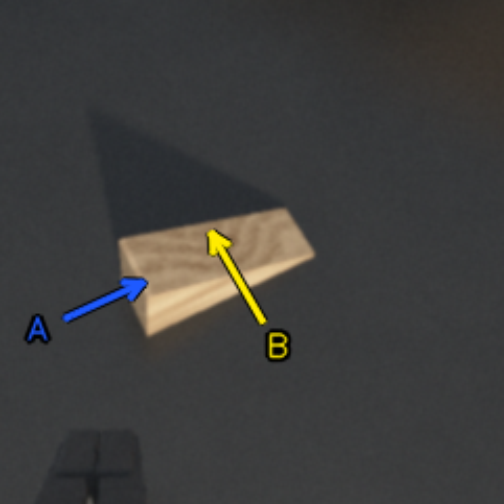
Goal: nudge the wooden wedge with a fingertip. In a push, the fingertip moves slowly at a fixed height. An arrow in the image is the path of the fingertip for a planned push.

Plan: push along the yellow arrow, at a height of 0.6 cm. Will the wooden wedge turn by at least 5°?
Yes
